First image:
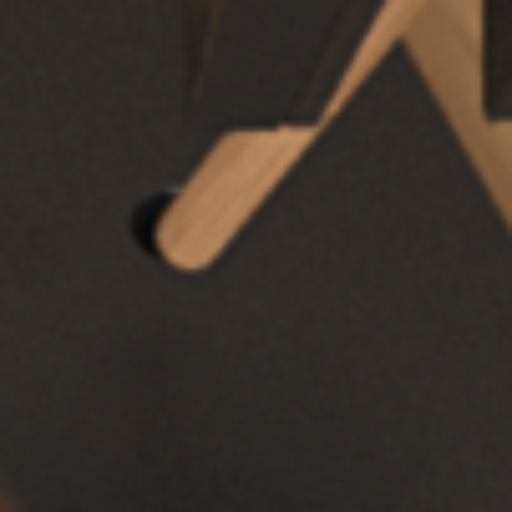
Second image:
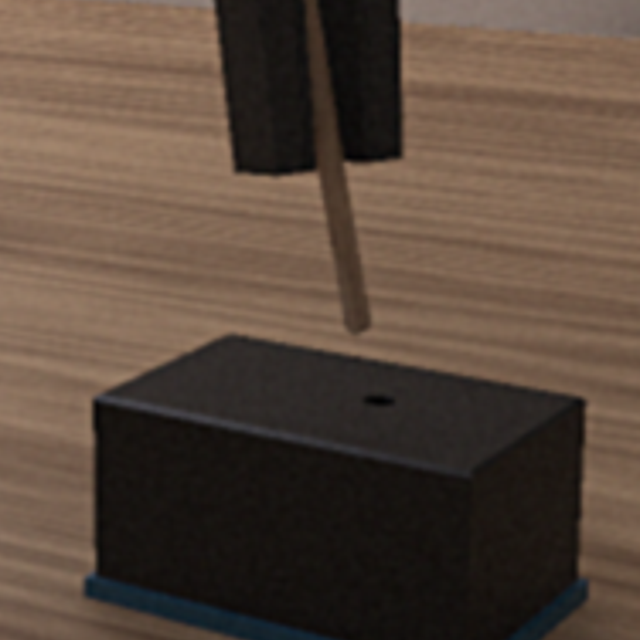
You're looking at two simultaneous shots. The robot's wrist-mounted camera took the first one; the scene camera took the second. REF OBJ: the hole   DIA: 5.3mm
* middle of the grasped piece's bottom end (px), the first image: (187, 238)
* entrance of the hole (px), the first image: (168, 223)
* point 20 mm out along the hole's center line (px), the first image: (206, 85)
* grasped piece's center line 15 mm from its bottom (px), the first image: (260, 145)
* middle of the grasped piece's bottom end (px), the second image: (359, 328)
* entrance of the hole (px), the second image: (379, 400)
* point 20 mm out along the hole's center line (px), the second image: (381, 284)
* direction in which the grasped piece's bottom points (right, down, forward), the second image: [0.20, 0.94, 0.28]
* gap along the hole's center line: 10.7 mm
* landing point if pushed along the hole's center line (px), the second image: (358, 389)
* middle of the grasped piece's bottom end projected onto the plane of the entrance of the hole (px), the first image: (167, 303)

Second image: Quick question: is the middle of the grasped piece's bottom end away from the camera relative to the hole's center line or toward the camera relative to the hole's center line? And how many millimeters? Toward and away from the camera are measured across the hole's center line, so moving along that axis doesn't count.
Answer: away, 5.2 mm

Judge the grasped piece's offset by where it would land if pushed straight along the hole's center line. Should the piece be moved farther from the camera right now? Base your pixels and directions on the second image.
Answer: No

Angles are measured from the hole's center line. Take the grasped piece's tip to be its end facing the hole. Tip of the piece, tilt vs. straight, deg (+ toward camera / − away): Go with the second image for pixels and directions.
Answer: -4°

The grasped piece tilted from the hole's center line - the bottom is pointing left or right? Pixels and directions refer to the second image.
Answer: right

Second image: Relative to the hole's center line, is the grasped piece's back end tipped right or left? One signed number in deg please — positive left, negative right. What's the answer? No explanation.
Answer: 10
